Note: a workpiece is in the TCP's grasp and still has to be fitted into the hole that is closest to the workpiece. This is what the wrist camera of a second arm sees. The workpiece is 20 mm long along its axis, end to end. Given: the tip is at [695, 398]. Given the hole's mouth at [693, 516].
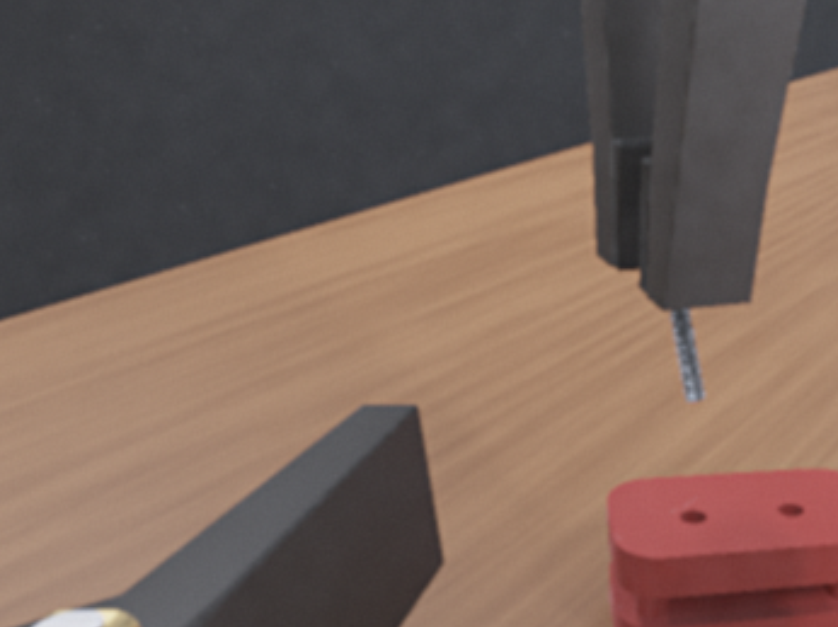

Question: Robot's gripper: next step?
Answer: Tilt the workpiece's tail end 10° to the right, pivoting on its tip. Move the workpiece 0.2 cm away from the viewer. Then push it straight in.
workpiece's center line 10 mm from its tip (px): [683, 332]
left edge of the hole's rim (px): [679, 516]
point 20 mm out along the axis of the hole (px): [695, 397]
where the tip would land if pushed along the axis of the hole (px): [693, 522]
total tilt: 10°
